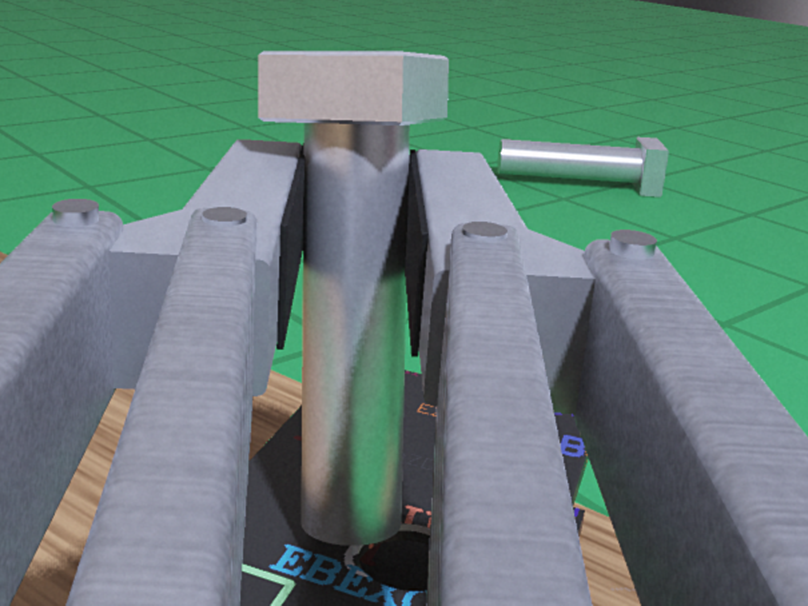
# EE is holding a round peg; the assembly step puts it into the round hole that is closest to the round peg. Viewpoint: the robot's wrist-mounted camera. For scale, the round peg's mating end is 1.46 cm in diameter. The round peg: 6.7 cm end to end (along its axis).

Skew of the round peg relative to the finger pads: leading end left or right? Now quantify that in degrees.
Right, 2.4 degrees
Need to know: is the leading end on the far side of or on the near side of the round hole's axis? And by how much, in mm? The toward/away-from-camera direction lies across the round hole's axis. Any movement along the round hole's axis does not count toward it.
Far side, 1 mm
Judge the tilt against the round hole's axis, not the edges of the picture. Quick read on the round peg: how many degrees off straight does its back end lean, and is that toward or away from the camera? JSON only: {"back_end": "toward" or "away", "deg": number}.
{"back_end": "away", "deg": 11.1}
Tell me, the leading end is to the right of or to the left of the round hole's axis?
Left
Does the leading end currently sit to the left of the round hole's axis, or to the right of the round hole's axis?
Left
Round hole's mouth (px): (409, 550)
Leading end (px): (351, 521)
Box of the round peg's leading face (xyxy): [301, 500, 401, 545]
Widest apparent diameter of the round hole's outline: 104 px
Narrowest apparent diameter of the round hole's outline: 67 px
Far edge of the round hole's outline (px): (410, 518)
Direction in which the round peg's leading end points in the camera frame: [-0.01, 0.99, 0.13]
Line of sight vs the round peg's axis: 64.6 degrees
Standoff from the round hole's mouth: 4 mm
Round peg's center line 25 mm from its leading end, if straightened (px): (360, 368)
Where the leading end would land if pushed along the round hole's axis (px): (349, 542)
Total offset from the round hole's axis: 9 mm
